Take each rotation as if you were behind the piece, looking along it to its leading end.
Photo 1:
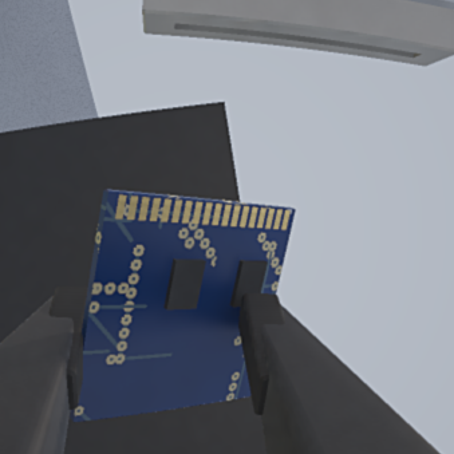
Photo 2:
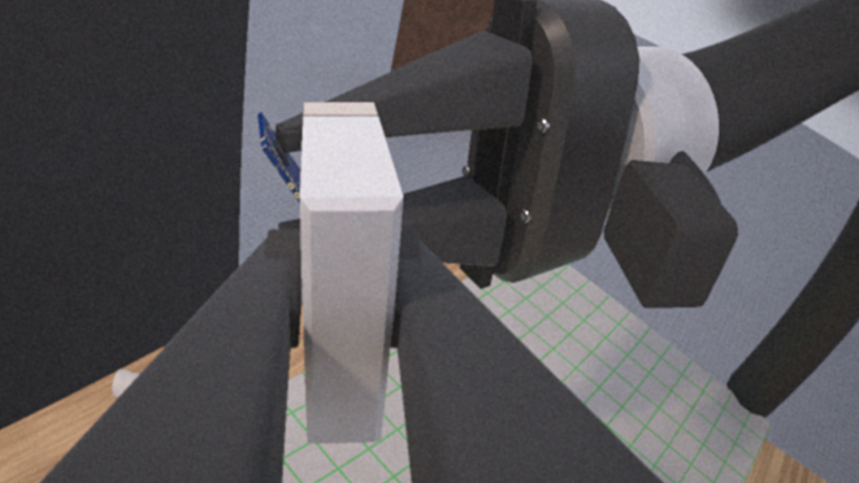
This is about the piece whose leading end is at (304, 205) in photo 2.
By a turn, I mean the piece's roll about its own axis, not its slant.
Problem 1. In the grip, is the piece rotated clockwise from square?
Yes
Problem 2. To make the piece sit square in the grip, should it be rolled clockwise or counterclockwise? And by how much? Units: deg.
Counterclockwise, 31 deg
